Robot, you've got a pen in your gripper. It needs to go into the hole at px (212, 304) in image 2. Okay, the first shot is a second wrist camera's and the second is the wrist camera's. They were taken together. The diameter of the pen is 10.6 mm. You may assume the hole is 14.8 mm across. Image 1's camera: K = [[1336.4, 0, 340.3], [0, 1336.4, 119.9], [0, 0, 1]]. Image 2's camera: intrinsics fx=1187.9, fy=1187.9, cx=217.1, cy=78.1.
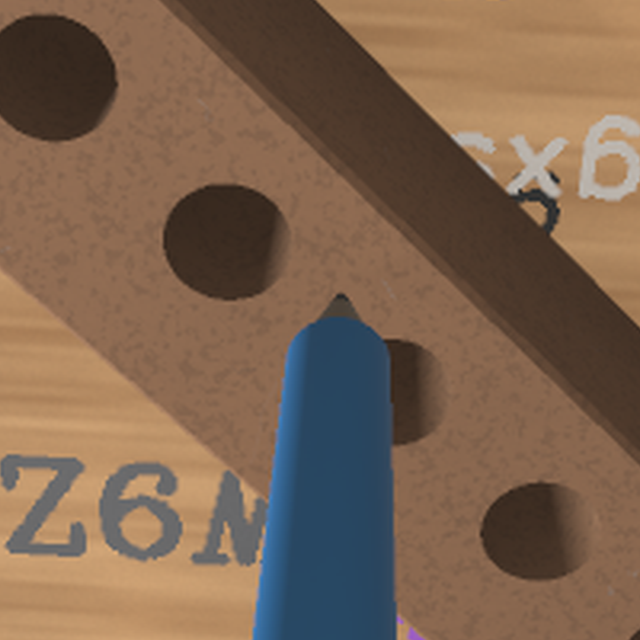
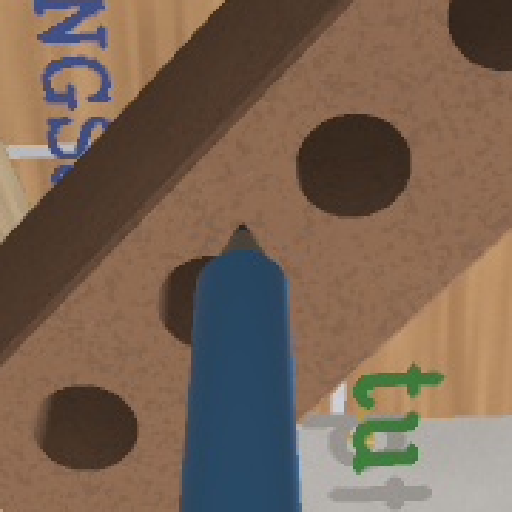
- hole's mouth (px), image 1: [227, 242]
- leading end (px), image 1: [341, 296]
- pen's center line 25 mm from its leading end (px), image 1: [335, 417]
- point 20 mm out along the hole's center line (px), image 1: [206, 330]
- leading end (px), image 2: [242, 227]
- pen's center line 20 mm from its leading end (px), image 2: [241, 315]
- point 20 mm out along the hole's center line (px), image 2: [211, 397]
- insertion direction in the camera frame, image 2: [0.00, -0.38, 0.93]
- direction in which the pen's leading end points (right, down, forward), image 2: [0.02, -0.37, 0.93]
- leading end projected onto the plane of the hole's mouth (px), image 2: [242, 214]
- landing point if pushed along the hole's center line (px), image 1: [342, 283]
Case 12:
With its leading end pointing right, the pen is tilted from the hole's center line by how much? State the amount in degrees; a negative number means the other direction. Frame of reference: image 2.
+1.1
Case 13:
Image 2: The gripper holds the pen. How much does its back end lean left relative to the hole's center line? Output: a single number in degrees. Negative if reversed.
+1.1
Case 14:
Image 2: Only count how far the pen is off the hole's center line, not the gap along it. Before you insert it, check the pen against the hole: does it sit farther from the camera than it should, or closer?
Closer
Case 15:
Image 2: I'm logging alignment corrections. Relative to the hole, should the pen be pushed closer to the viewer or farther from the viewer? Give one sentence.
It should be pushed farther from the viewer.
